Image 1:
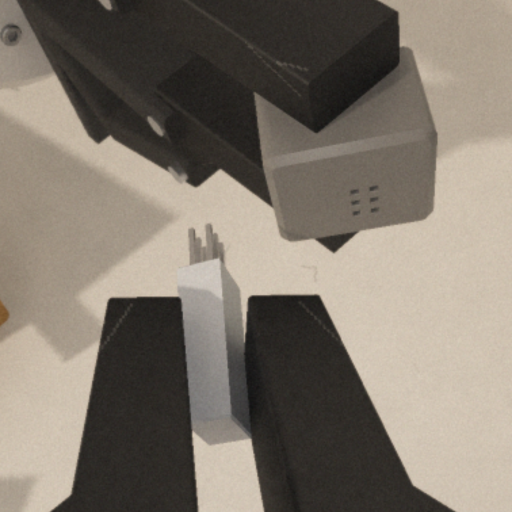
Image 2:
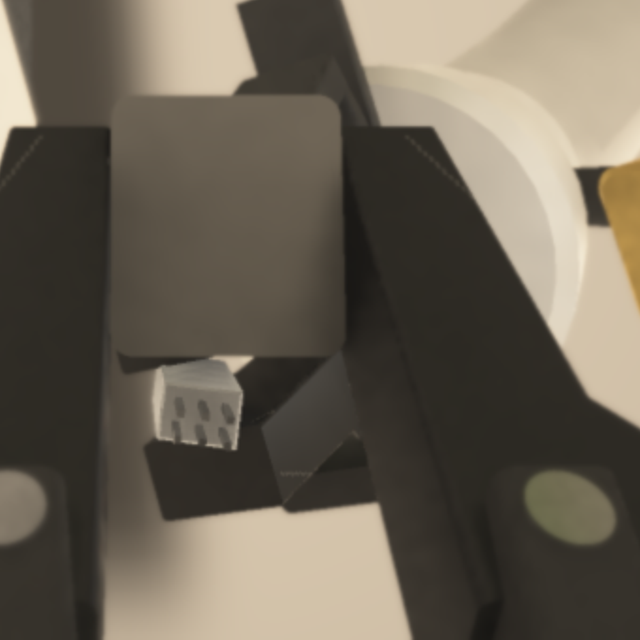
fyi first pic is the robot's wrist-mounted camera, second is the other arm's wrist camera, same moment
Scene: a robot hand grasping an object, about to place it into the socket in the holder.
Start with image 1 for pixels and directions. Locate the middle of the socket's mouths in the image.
(365, 201)

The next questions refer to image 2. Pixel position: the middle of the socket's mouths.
(193, 204)

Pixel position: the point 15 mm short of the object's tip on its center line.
(195, 400)

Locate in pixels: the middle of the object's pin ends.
(204, 430)

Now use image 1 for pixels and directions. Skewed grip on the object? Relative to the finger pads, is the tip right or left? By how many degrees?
0°

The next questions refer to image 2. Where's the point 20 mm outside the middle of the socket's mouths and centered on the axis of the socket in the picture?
(183, 203)

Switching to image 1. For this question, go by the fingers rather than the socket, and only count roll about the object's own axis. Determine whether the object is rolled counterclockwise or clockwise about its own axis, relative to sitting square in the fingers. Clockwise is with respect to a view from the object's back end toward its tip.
counterclockwise

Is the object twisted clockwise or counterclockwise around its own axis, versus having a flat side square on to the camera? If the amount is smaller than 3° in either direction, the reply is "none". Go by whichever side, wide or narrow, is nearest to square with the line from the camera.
counterclockwise

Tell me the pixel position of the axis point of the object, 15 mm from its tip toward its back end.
(212, 330)

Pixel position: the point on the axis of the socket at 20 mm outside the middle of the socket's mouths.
(392, 329)

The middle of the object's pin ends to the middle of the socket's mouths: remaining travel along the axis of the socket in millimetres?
2 mm

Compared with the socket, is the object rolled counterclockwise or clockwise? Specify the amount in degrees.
8° counterclockwise

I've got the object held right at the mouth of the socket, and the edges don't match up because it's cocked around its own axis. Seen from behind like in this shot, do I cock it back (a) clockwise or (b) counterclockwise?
a

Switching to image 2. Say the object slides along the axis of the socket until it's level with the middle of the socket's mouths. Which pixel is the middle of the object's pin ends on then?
(205, 434)

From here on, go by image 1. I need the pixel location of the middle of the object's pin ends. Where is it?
(206, 236)

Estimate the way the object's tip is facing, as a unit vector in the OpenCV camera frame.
[-0.03, -0.84, 0.54]

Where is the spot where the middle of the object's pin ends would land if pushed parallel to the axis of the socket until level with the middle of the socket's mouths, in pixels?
(205, 225)

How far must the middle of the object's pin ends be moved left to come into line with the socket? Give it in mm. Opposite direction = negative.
-23
